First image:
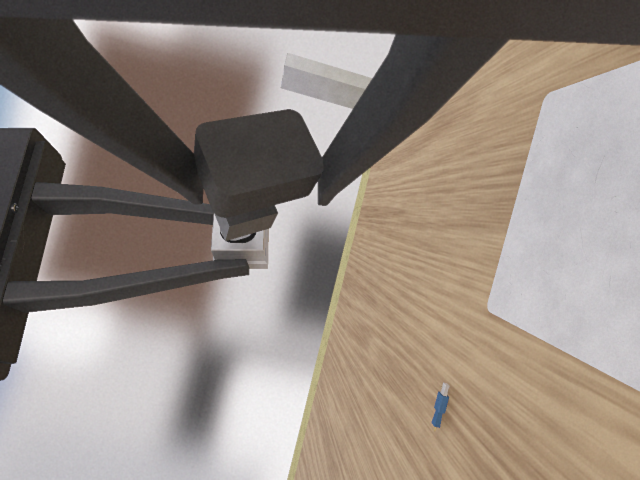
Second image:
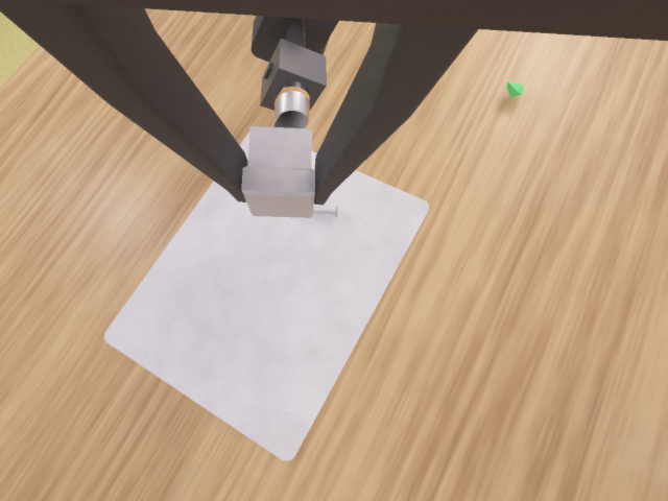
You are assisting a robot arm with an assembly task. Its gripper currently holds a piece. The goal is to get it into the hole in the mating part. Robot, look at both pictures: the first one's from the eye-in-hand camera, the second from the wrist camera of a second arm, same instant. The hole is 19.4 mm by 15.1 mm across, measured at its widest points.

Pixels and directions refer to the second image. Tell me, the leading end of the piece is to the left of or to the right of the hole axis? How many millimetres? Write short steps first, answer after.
Tip at (291, 124), hole at (282, 143)
Gap along the axis ≈ 8.5 mm
Pushed straight in, it lands at (290, 143)
Its miss has a component of 7.5 px right
Scale that way ≈ 2.51 px/mm
Offset = 7.5 / 2.51 = 3.0 mm
So: Right, 3.0 mm
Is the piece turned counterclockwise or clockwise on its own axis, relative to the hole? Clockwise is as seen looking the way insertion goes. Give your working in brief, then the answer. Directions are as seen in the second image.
Across its tip, its midline runs from (277, 119) to (304, 128)
Matched to the hole, that would run from (276, 123) to (306, 124)
So it's rolled about 23° counterclockwise
So: Counterclockwise
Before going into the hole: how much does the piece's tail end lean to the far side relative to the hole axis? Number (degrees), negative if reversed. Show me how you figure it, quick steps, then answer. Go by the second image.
Tip at (291, 124)
50 mm back along its center line: (294, 37)
If it were straight, that would be at (295, 17)
The difference has a component of 17.6 px to the far side
At about 1.55 px/mm, that's 17.6 / 1.55 = 11.4 mm
Its tail end leans asin(11.4 / 50) = 13° that way, so its tip points to the near side
So: 13
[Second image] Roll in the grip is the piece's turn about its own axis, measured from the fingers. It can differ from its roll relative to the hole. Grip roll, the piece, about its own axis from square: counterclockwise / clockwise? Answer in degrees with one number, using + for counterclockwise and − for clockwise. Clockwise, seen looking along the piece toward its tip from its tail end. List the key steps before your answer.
Across its tip, its midline runs from (277, 119) to (304, 128)
Square in the fingers, that would run from (276, 123) to (306, 124)
So it's rolled about 23° counterclockwise
So: 23
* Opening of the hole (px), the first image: (238, 230)
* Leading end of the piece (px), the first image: (236, 228)
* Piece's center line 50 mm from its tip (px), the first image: (253, 178)
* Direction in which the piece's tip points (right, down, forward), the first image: [-0.30, 0.40, 0.86]
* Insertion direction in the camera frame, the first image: [-0.08, 0.40, 0.91]
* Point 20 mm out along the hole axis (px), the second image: (284, 97)
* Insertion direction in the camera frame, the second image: [-0.01, 0.98, -0.22]
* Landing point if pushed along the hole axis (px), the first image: (238, 235)
